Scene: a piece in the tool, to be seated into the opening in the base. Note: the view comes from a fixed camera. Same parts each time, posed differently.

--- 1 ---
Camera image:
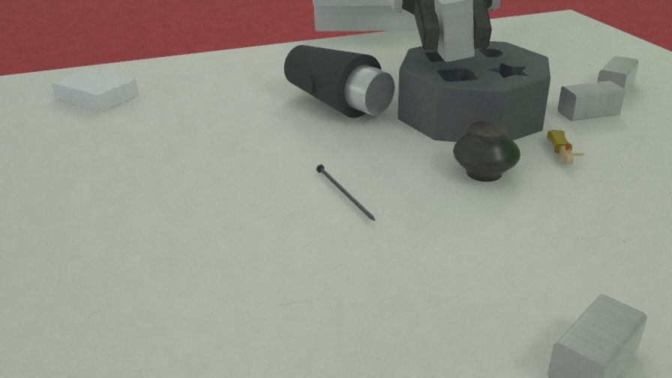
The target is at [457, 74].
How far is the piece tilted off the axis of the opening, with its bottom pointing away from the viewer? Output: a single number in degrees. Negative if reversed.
4

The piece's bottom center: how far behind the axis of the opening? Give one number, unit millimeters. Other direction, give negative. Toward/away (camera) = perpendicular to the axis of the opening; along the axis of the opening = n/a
1.2

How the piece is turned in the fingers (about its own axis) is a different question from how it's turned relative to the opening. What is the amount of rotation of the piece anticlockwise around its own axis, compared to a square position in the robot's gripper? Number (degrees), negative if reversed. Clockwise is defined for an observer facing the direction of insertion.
8

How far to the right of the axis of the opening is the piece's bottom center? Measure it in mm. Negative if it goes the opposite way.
-2.0

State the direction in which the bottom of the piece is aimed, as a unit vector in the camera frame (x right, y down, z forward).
[0.15, 0.83, 0.54]

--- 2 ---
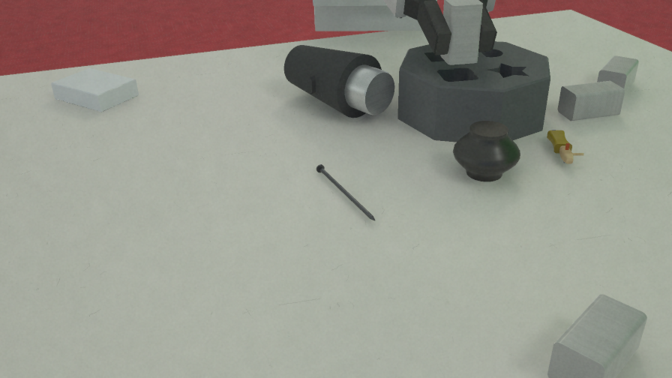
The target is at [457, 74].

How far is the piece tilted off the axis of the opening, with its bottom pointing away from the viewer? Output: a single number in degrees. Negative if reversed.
0

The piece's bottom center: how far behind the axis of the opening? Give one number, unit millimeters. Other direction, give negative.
0.0

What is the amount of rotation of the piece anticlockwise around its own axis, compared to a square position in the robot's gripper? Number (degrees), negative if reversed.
0

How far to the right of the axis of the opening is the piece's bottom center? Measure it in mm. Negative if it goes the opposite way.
0.0

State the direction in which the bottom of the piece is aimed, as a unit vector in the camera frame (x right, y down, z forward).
[0.02, 0.86, 0.51]

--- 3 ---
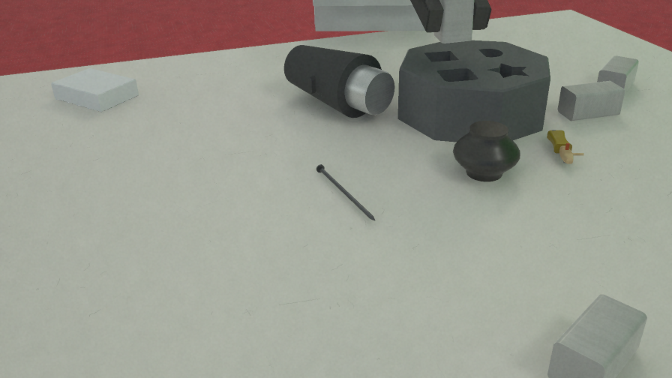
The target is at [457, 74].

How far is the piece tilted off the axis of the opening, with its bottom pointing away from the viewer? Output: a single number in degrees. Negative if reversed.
1

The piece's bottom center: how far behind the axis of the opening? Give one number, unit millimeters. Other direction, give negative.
-5.7

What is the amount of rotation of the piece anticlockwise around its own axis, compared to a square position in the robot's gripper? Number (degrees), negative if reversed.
1

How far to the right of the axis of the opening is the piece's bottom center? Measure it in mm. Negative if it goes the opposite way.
-4.8

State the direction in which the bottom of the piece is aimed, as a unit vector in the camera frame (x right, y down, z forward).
[0.05, 0.86, 0.51]

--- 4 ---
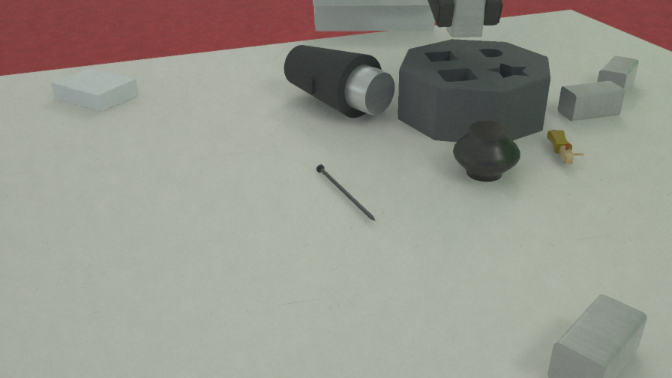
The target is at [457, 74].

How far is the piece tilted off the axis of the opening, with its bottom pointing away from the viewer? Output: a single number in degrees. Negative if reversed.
-1

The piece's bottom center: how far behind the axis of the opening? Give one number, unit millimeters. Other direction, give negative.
0.7

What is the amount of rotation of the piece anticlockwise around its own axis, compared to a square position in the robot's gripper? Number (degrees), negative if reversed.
0

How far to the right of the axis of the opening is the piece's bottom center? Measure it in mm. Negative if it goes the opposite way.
1.9

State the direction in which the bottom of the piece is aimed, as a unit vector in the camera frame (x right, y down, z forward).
[0.01, 0.87, 0.50]

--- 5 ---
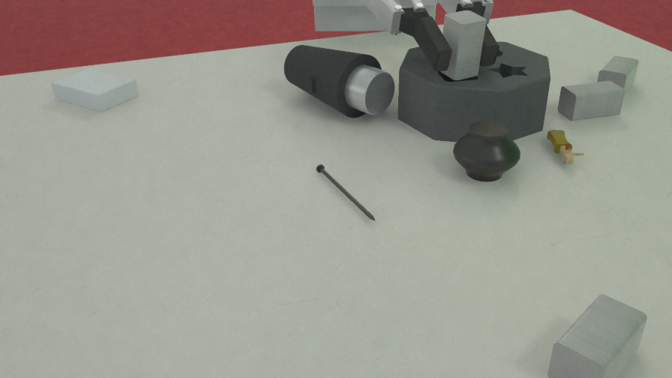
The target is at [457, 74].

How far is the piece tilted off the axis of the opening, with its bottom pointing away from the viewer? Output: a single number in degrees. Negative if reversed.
4

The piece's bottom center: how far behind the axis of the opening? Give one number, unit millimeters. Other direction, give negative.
0.1

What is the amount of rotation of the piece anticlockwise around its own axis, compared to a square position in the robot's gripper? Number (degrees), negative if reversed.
14

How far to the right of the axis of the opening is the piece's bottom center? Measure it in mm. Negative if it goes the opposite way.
0.3

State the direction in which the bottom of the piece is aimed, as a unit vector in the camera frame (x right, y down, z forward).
[-0.02, 0.82, 0.57]

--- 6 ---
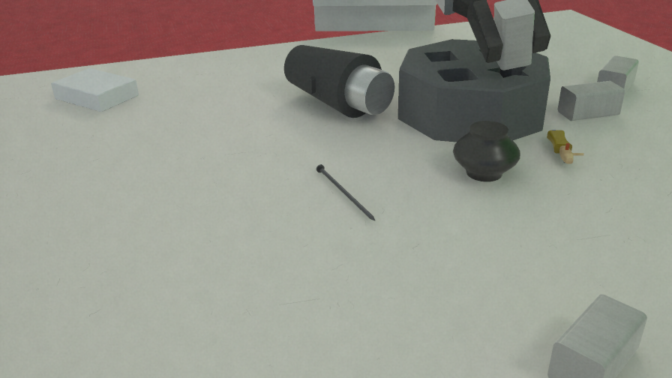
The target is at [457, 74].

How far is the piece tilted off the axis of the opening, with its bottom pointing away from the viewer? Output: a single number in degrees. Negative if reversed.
17

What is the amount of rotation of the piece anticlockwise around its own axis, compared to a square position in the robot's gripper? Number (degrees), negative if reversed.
-1

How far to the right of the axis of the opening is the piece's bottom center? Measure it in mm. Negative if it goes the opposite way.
33.5

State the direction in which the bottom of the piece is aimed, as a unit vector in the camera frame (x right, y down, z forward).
[0.16, 0.68, 0.71]

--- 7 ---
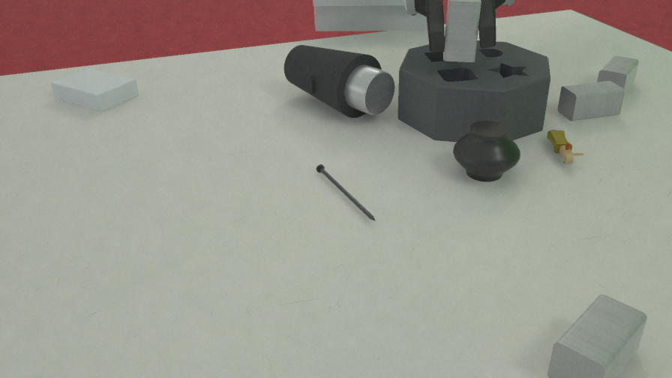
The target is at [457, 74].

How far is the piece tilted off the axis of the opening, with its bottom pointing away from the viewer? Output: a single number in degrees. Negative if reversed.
-6

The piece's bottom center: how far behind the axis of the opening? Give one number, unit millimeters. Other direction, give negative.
0.1

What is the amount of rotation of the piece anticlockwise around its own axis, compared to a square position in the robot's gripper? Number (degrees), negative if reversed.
1

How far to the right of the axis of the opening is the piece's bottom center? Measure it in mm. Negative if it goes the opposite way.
-0.1

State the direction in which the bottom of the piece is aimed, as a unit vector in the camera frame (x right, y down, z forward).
[-0.02, 0.90, 0.43]

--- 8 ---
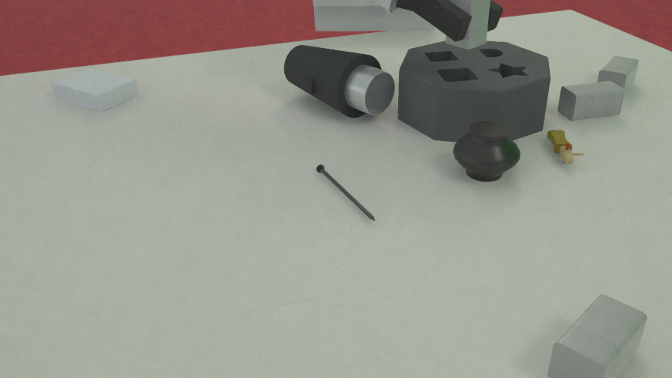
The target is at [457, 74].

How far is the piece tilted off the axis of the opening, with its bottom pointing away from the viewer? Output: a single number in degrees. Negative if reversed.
0

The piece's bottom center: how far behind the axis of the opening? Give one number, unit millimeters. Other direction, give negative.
0.9

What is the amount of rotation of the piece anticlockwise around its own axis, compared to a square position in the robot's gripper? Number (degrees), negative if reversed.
4

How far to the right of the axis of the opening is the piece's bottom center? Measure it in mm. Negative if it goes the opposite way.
3.6

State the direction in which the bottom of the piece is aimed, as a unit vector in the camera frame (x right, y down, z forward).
[0.02, 0.86, 0.51]
